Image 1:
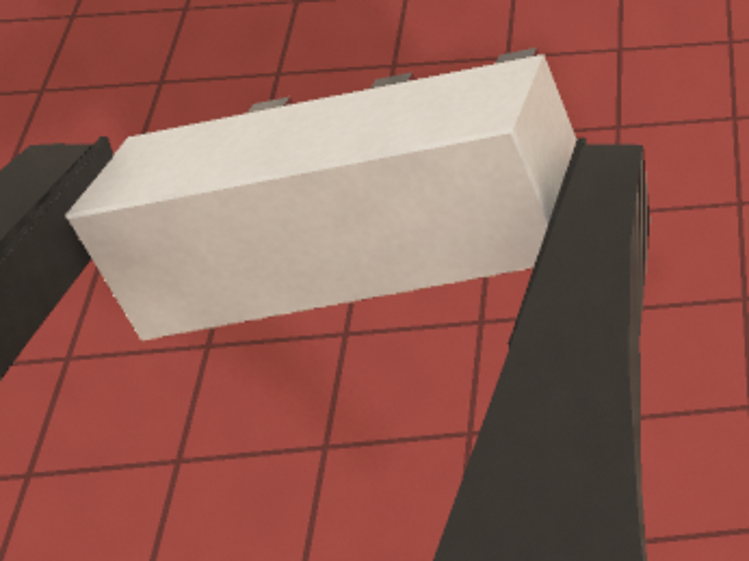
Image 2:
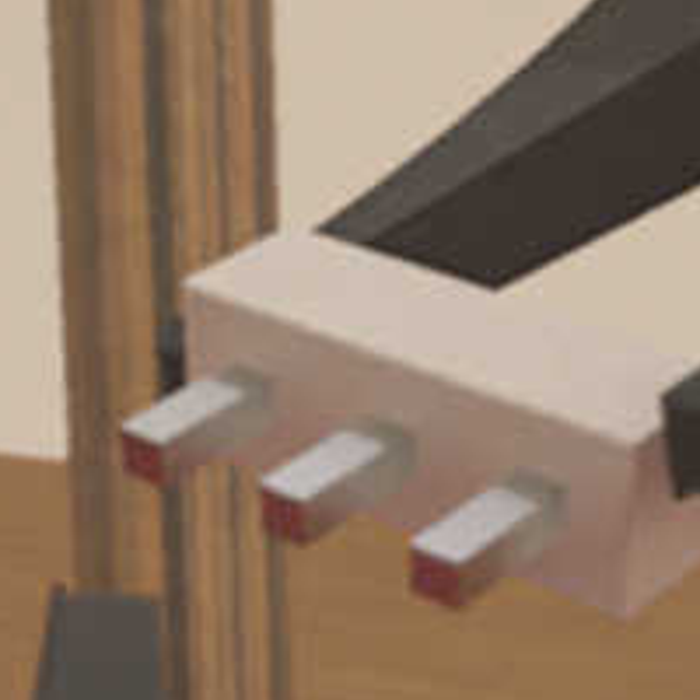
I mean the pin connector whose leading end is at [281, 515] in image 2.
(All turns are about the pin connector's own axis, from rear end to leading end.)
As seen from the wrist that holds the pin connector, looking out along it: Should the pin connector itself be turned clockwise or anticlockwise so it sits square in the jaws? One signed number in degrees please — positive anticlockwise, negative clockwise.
-13
